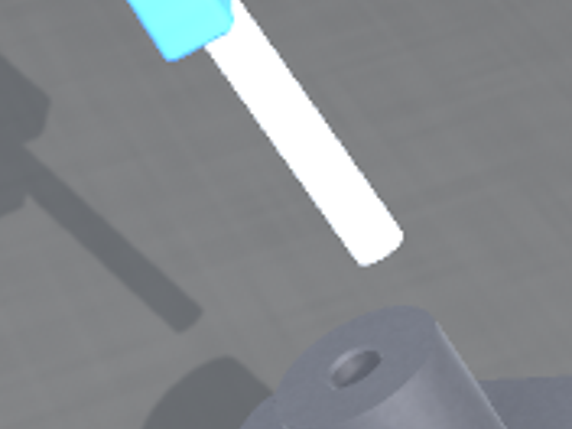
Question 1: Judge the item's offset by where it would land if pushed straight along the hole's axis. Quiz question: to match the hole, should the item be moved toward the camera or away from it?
Toward it
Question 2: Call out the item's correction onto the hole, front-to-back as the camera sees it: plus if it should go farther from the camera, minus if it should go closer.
-1.6 mm
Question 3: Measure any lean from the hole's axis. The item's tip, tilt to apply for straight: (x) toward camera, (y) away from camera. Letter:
y
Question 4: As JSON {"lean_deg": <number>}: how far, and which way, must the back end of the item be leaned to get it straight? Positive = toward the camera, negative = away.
{"lean_deg": 4}
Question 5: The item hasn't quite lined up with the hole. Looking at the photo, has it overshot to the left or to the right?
It has overshot to the right.
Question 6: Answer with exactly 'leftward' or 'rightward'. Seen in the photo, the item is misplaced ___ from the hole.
rightward
